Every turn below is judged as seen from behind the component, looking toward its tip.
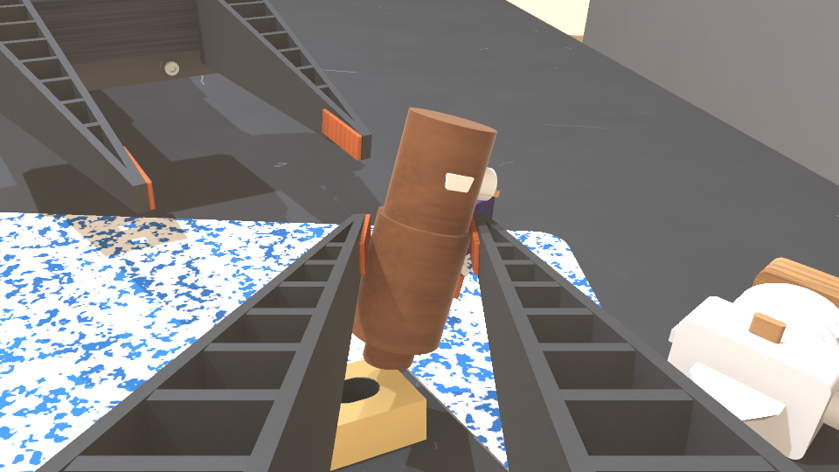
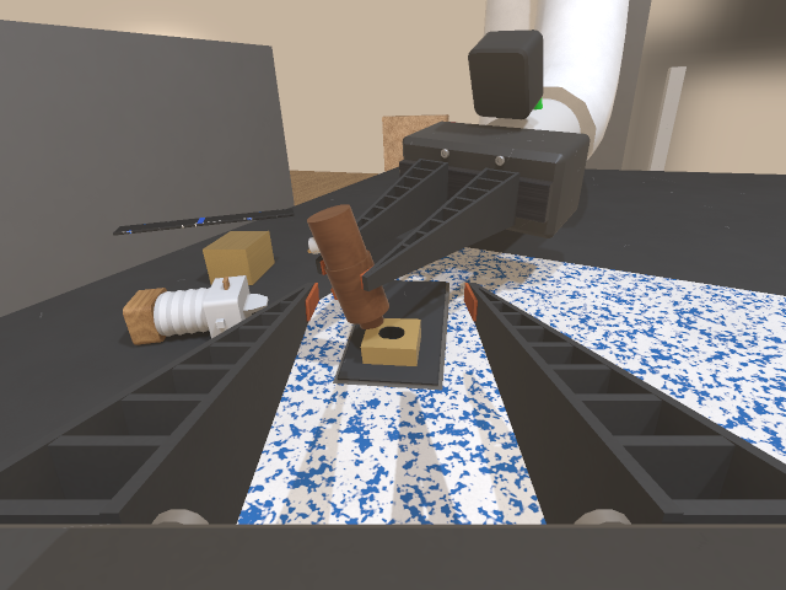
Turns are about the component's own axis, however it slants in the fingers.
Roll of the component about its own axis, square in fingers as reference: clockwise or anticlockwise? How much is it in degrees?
anticlockwise, 26°
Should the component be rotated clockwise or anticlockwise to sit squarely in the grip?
clockwise
